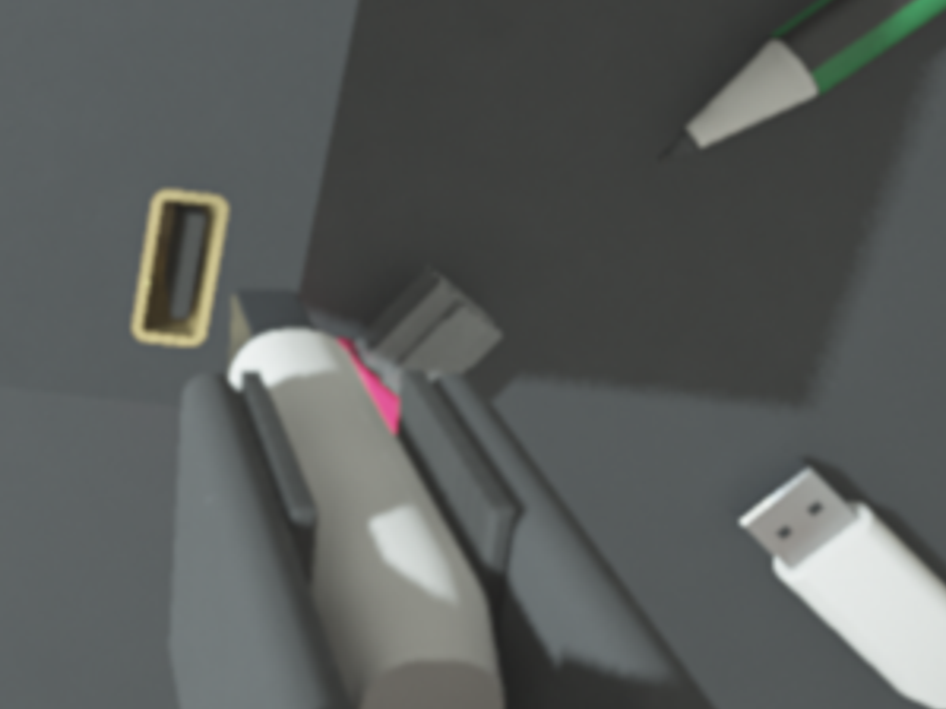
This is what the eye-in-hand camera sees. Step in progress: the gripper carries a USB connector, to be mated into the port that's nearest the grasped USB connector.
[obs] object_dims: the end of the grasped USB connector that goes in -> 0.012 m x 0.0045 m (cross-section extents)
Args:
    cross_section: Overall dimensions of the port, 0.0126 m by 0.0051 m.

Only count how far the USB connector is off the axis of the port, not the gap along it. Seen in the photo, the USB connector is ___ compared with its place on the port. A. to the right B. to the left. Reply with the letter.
A

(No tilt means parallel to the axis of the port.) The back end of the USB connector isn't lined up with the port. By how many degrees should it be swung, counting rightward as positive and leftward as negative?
-1.6°

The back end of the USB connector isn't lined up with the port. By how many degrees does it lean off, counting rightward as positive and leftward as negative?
+1.6°

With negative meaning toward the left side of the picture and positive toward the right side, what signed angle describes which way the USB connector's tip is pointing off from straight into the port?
-1.6°

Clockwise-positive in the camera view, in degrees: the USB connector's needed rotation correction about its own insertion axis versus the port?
6.4°

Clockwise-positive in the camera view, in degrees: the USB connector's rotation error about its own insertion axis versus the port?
-6.4°

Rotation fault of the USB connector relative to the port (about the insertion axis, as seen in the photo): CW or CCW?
CCW
